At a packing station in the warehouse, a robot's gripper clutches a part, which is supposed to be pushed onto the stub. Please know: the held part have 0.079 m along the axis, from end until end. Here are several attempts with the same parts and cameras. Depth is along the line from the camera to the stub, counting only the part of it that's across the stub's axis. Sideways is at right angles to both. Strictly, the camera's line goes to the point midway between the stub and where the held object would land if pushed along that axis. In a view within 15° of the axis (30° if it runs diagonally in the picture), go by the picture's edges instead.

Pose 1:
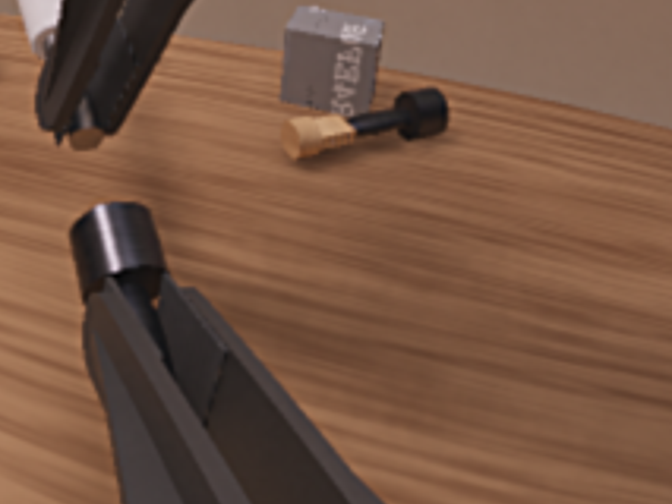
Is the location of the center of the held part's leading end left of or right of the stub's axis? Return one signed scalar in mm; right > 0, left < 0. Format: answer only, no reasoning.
0.0
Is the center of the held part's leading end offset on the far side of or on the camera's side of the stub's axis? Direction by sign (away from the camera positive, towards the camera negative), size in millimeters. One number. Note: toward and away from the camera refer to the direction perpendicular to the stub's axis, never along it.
0.0
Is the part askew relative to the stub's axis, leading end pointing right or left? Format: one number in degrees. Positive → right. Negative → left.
0
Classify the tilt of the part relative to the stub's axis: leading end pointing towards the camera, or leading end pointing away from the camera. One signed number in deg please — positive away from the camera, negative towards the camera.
0
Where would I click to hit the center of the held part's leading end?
(110, 227)
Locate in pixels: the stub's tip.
(86, 139)
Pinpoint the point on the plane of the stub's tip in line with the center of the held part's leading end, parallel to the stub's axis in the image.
(86, 139)

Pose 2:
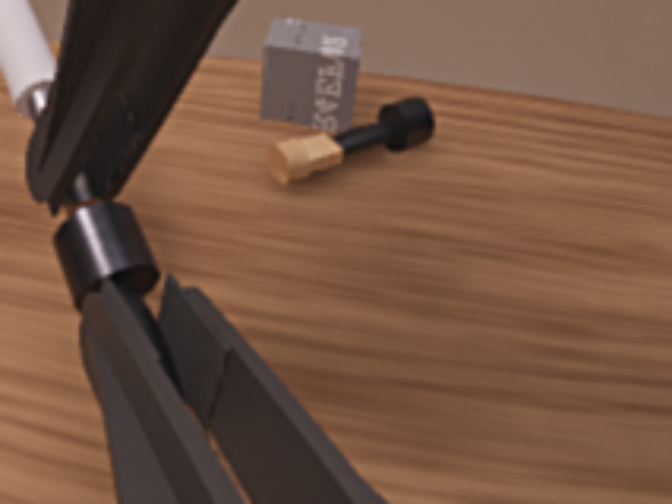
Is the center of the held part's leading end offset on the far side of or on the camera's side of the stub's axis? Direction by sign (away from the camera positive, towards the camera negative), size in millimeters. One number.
-3.6
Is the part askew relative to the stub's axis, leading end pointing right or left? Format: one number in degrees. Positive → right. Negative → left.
-2
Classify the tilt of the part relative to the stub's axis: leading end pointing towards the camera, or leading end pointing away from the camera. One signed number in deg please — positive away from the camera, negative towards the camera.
-1
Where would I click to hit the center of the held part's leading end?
(93, 228)
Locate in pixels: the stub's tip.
(84, 210)
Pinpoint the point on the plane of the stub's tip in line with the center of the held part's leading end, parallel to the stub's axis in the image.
(84, 202)

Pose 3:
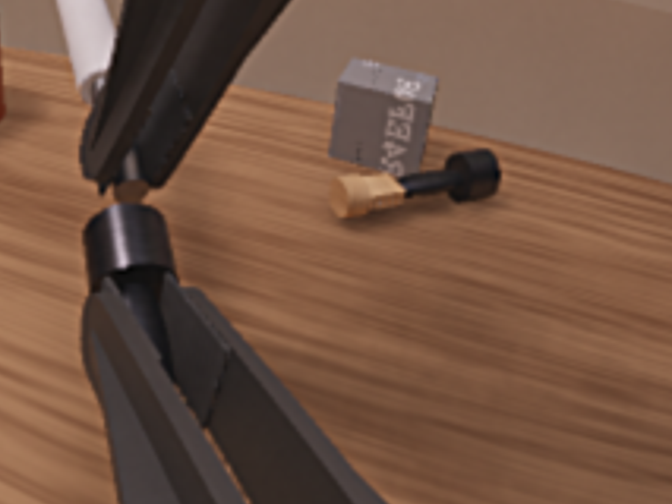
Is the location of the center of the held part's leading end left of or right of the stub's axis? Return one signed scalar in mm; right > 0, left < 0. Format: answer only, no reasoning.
-3.7
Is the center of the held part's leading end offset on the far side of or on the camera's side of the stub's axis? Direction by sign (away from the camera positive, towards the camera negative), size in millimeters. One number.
1.0
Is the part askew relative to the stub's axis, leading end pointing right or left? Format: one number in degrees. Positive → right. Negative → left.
1
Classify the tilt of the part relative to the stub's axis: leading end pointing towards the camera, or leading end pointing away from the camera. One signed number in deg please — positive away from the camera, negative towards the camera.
2
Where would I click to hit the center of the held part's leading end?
(124, 230)
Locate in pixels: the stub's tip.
(131, 192)
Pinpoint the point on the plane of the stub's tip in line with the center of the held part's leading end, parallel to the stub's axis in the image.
(117, 198)

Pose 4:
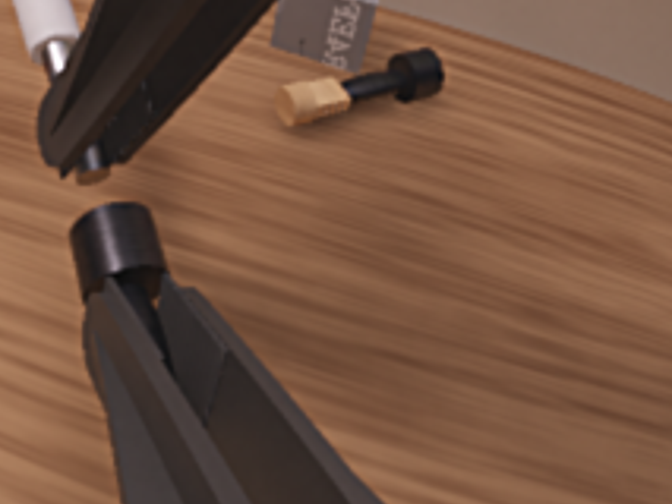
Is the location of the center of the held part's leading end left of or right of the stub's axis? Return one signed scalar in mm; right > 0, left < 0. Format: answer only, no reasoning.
1.1
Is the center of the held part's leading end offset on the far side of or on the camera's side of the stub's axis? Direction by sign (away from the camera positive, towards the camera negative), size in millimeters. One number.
-2.3
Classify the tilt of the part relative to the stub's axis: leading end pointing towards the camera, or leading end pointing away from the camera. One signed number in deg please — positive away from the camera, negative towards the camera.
14
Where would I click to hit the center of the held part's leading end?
(110, 227)
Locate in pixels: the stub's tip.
(93, 177)
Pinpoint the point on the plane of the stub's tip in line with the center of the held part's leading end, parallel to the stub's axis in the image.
(96, 172)

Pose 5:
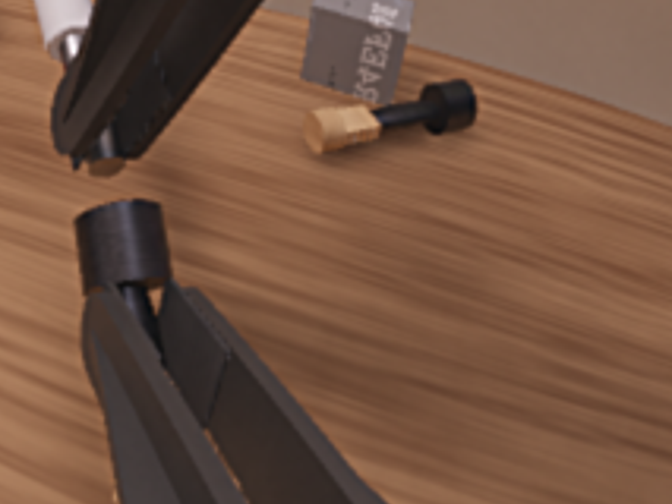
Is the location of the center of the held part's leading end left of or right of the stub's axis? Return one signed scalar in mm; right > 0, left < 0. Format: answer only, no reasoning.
0.0
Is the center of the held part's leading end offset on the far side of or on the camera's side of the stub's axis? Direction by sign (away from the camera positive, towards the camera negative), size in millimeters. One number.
0.0
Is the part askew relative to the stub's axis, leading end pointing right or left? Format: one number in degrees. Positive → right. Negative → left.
4
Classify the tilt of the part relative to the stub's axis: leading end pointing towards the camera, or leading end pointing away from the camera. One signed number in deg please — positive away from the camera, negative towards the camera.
-10
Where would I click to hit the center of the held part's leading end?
(117, 214)
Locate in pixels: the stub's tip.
(106, 167)
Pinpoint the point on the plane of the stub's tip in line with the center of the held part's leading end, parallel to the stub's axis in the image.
(107, 167)

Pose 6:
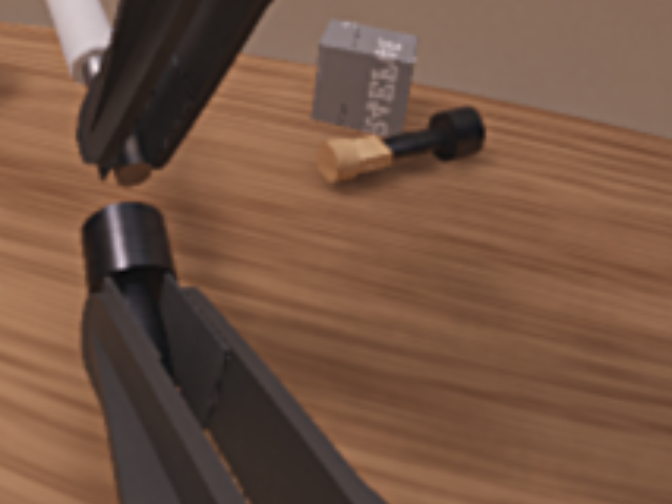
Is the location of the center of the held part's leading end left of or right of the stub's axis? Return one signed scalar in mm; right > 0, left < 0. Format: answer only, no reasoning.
-6.3
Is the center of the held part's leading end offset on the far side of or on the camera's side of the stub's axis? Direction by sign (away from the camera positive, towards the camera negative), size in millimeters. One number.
3.9
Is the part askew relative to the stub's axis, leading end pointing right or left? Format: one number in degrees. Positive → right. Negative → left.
4
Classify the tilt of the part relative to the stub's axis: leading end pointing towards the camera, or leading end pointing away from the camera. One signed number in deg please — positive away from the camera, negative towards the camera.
3
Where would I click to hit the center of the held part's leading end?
(122, 228)
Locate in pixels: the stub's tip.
(133, 175)
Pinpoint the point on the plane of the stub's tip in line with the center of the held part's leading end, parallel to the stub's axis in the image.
(112, 191)

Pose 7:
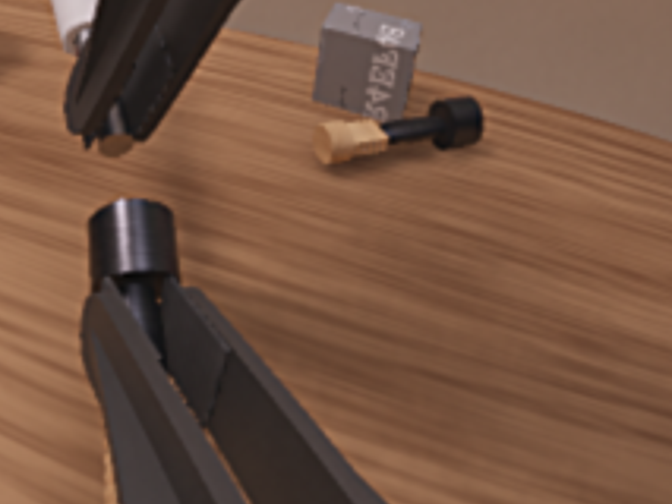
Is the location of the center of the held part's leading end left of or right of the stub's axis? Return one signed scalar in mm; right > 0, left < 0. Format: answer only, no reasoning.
-0.6
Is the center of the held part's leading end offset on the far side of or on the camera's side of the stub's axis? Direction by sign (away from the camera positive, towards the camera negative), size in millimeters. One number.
1.5
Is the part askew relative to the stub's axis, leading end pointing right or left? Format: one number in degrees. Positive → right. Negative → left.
6
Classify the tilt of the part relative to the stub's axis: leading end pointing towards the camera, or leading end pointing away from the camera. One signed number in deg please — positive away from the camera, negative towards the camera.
-3
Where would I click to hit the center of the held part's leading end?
(130, 220)
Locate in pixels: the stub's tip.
(116, 146)
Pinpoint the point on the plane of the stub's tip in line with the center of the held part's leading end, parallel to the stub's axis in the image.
(114, 150)

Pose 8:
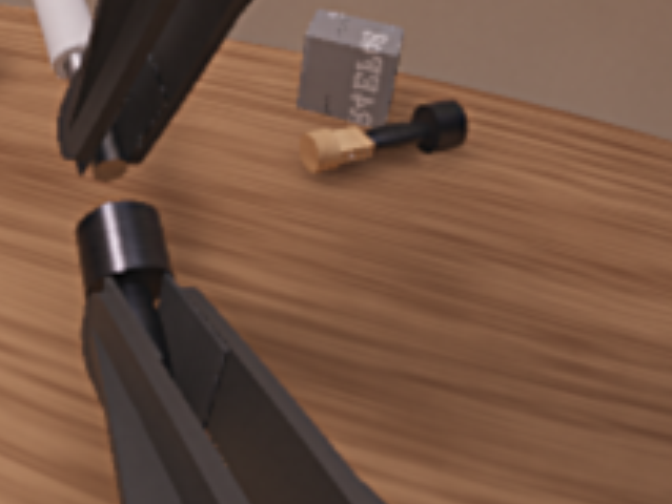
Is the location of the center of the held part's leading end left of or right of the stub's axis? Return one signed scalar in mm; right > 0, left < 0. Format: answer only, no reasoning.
-1.7
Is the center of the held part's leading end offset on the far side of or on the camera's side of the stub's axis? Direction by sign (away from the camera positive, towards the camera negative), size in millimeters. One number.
-2.1
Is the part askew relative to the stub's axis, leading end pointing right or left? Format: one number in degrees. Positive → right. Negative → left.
2
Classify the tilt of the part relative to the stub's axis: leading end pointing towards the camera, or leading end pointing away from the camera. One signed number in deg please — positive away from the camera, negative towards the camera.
2
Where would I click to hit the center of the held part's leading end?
(117, 225)
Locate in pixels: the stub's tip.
(110, 170)
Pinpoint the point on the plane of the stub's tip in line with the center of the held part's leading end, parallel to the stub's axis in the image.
(102, 168)
